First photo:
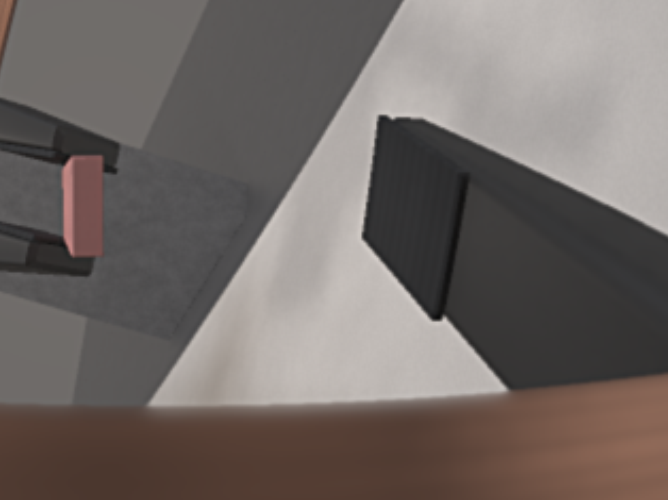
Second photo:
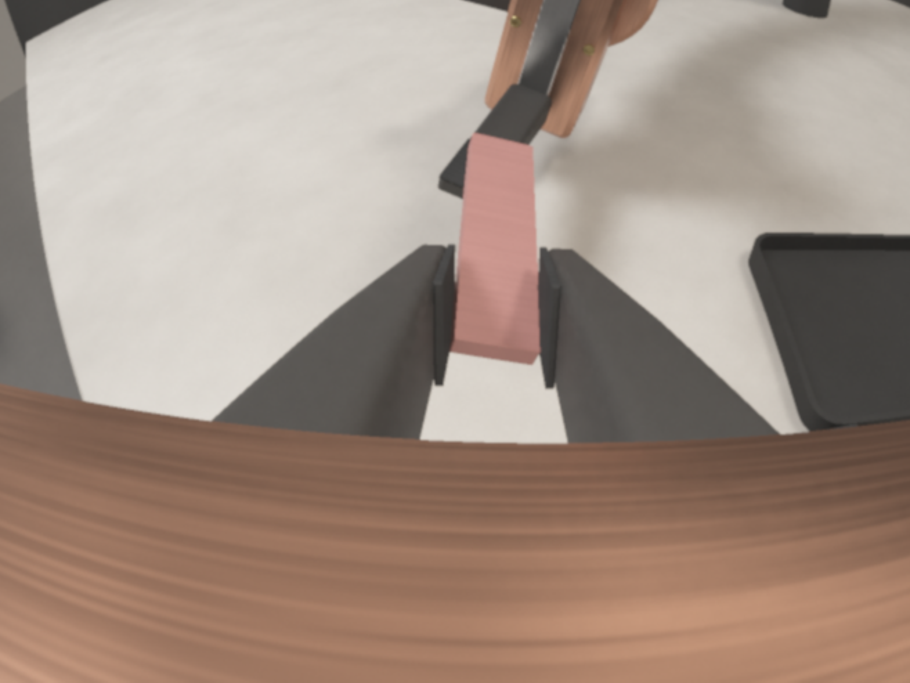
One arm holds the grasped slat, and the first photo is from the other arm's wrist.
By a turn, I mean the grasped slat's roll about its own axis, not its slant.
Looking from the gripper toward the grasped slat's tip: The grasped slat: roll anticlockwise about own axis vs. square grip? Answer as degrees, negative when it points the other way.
-13.5
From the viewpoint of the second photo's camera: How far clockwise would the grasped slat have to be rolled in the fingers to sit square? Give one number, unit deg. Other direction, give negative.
-13.5
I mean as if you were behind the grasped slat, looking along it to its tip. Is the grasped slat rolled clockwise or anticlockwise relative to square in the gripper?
Clockwise
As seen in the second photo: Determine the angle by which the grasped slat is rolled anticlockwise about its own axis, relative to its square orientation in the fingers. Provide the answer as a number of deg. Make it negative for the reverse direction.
-13.5
